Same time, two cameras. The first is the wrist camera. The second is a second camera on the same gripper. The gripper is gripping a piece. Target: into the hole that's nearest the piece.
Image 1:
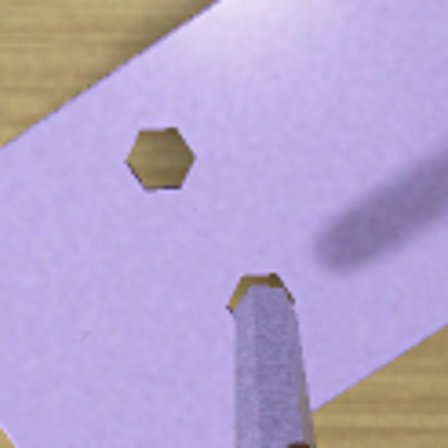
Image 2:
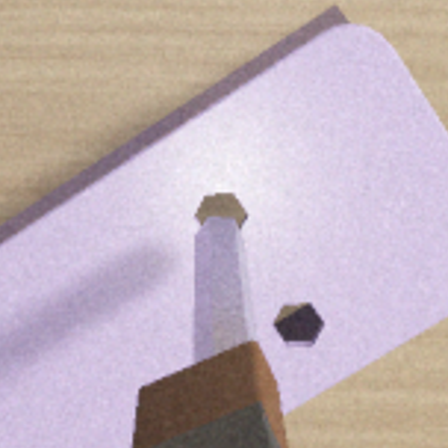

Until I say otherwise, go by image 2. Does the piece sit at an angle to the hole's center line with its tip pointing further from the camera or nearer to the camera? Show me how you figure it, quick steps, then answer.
Tip at (219, 238)
30 mm back along its center line: (224, 313)
If it were straight, that would be at (223, 322)
The difference has a component of 9.4 px nearer to the camera
At about 6.88 px/mm, that's 9.4 / 6.88 = 1.4 mm
Its tail end leans asin(1.4 / 30) = 3° that way, so its tip points further from the camera
Answer: further
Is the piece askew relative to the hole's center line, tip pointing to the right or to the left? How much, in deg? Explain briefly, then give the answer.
Tip at (219, 238)
30 mm back along its center line: (224, 313)
If it were straight, that would be at (223, 322)
The difference has a component of 1.6 px to the right
At about 7.42 px/mm, that's 1.6 / 7.42 = 0.2 mm
Its tail end leans asin(0.2 / 30) = 0° that way
Answer: 0°
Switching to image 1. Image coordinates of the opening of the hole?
(261, 304)
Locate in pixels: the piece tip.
(265, 312)
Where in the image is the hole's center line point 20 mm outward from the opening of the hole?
(265, 351)
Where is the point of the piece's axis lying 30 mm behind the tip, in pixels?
(272, 405)
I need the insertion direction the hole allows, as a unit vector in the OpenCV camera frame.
[-0.01, -0.14, 0.99]
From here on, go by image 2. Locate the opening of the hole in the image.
(221, 216)
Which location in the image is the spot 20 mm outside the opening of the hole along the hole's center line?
(223, 264)
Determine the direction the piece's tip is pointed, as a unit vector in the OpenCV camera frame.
[0.00, -0.18, 0.98]
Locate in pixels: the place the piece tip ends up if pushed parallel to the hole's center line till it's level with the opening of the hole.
(218, 222)
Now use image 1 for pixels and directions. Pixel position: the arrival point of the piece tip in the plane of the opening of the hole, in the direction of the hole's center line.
(263, 297)
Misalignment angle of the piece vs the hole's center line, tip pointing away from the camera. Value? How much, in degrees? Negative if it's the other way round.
-3
